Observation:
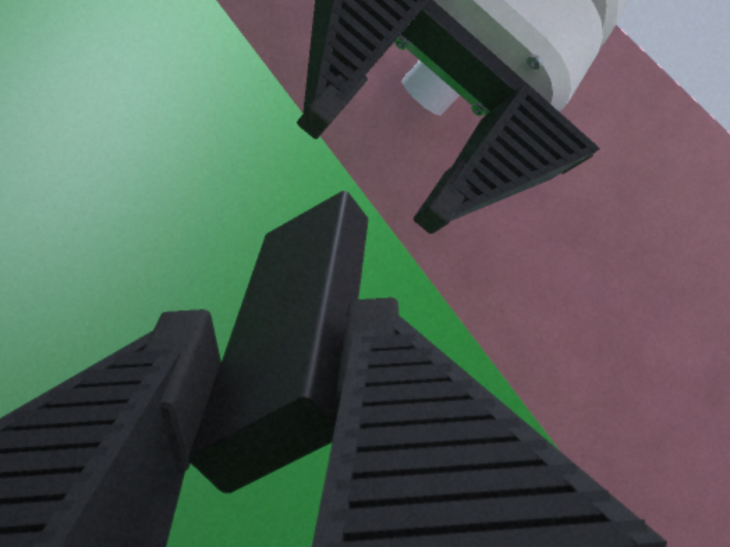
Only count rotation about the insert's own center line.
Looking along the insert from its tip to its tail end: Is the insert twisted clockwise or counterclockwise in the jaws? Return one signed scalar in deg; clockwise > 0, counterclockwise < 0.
+29

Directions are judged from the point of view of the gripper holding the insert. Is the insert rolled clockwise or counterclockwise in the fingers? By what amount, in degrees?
29° counterclockwise

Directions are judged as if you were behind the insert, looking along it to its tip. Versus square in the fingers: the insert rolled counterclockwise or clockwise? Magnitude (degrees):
29° counterclockwise
